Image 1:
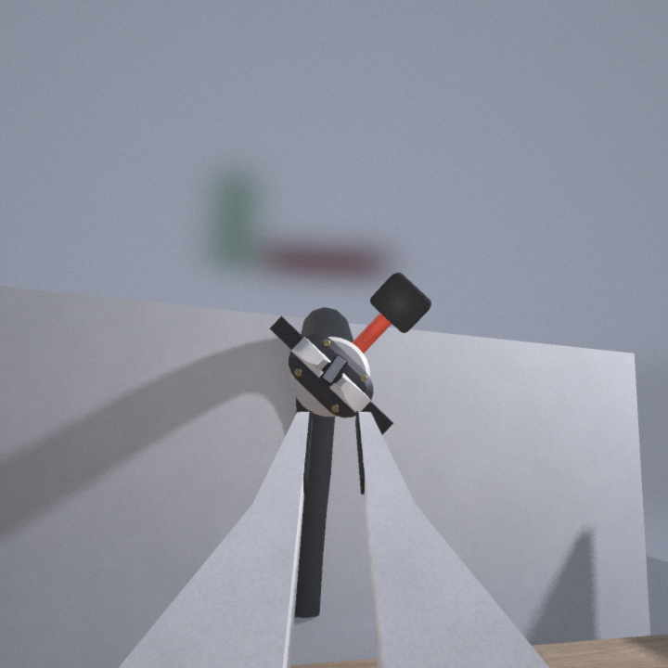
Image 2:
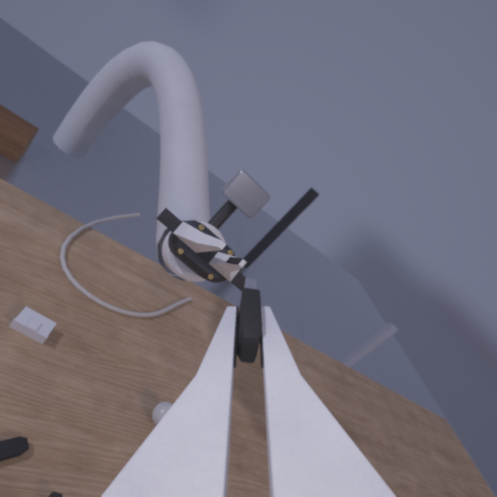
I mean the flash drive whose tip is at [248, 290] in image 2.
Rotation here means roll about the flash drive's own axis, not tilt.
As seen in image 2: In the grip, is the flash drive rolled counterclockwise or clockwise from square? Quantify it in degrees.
Clockwise, 8 deg

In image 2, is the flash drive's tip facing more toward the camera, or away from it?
Away

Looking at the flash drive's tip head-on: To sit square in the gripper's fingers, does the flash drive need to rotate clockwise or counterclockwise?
Clockwise
